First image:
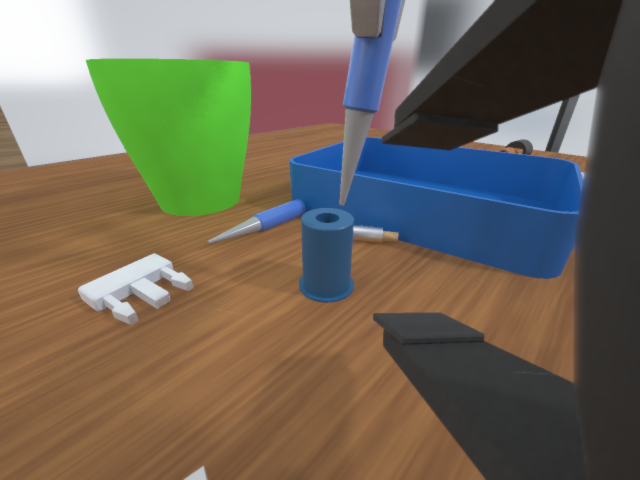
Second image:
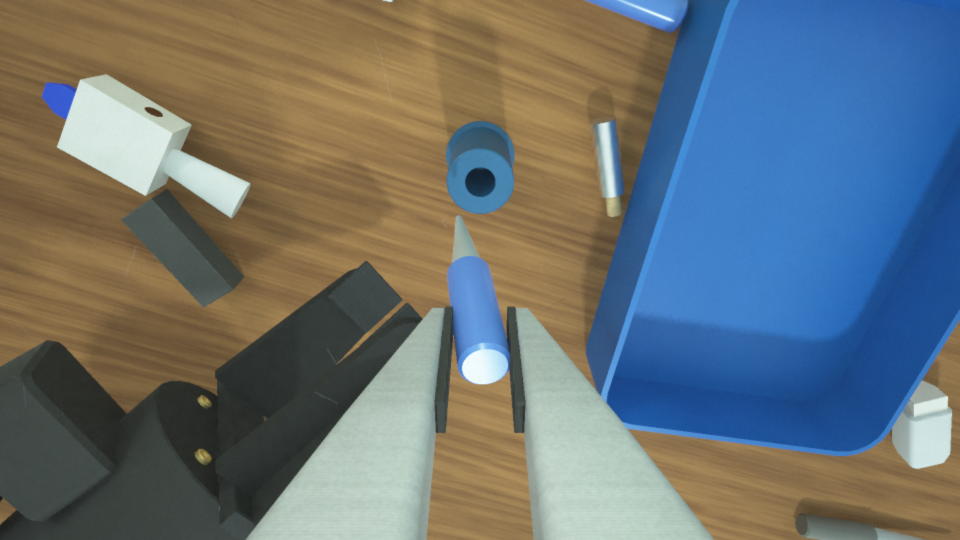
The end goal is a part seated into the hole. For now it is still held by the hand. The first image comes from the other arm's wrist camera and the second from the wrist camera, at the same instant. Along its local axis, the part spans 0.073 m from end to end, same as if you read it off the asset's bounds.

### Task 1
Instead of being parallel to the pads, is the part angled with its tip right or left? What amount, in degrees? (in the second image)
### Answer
Left, 6 degrees
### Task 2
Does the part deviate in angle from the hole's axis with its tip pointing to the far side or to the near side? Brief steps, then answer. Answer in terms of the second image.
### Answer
If it were straight, the part would be seen about 21° from end-on
It's seen about 27° from end-on
Its back end leans 27 - 21 = 6° to the far side, so its tip points to the near side
Answer: Near side
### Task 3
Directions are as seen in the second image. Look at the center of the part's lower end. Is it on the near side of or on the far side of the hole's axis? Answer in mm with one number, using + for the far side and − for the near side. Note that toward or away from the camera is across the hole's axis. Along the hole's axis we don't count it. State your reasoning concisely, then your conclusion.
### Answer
The second image: tip at [458, 217], hole at [480, 182]
The first image: tip at [341, 204], hole at [327, 217]
Let g be the gap along the axis, d the offset away from the second image's camera, and s the offset to the right in the second image
s ≈ -6.7 mm
In the second image it looks 11.6 mm out along the axis: 0.29 g + 0.95 d + 0.06 s = 11.6
In the first image it looks 5.2 mm out along the axis: 0.91 g - 0.18 d + 0.37 s = 5.2
Solving: g = 10.3 mm, d = 9.5 mm
Answer: 9.5
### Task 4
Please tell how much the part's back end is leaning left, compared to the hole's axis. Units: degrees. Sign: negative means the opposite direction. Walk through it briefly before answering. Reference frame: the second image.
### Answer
Tip at [458, 217]
50 mm back along its center line: [474, 306]
If it were straight, that would be at [451, 288]
The difference has a component of 23.6 px right
At about 3.96 px/mm, that's 23.6 / 3.96 = 6.0 mm
Its back end leans asin(6.0 / 50) = 7° that way, so its tip points left
Answer: -7
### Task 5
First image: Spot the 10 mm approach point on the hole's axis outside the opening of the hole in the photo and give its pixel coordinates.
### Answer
[327, 195]
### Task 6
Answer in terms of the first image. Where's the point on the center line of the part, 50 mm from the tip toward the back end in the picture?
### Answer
[370, 56]
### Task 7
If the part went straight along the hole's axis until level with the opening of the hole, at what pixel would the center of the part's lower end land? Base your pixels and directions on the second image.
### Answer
[459, 207]
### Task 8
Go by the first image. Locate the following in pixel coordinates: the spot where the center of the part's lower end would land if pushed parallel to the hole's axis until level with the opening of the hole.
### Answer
[340, 228]
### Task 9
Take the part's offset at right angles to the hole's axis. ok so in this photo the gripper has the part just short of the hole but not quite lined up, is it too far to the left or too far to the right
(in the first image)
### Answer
too far to the right
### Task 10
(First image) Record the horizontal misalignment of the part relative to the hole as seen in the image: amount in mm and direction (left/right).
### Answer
5.7 mm right
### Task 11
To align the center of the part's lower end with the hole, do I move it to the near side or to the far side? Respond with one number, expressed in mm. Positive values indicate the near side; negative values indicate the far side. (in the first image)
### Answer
-10.0
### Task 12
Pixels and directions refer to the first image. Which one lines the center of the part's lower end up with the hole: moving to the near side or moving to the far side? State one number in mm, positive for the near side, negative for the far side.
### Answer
-10.0
